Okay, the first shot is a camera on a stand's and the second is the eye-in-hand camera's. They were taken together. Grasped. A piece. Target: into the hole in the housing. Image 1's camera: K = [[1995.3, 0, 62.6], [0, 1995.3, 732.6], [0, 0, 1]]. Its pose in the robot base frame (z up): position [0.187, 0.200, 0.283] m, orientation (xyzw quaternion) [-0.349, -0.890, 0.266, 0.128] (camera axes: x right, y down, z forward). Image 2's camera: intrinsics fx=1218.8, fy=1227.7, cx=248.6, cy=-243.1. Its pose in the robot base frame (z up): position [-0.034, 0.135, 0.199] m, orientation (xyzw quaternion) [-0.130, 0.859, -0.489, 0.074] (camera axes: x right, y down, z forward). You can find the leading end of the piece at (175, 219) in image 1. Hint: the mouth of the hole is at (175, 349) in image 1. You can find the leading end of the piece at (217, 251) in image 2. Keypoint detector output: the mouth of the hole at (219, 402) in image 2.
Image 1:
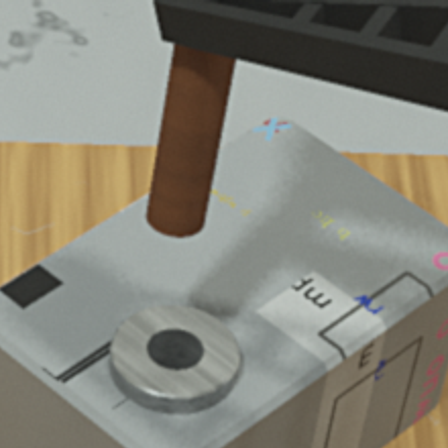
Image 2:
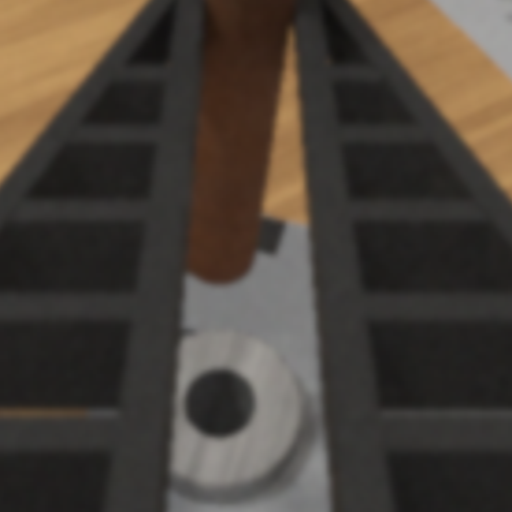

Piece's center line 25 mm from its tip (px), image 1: (200, 80)
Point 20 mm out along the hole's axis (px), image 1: (186, 259)
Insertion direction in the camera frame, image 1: [-0.04, 0.56, 0.83]
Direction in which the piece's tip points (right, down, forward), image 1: [-0.10, 0.62, 0.78]
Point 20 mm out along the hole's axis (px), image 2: (217, 307)
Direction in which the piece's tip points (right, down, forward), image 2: [-0.10, 0.85, 0.52]
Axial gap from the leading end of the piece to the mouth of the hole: 27.0 mm
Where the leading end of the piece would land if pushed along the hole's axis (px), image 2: (220, 383)
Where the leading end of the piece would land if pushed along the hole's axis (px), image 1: (161, 343)

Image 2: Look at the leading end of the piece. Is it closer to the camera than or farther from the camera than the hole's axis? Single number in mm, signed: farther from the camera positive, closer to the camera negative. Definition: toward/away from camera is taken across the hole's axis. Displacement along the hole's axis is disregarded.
+2.7

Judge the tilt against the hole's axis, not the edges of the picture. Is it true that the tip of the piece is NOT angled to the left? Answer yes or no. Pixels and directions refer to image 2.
no

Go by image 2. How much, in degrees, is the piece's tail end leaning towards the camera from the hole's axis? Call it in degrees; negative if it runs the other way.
+1

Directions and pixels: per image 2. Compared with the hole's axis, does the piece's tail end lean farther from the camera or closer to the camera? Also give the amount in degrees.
Closer, 1°

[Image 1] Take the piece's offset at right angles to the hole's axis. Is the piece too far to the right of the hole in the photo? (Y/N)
N
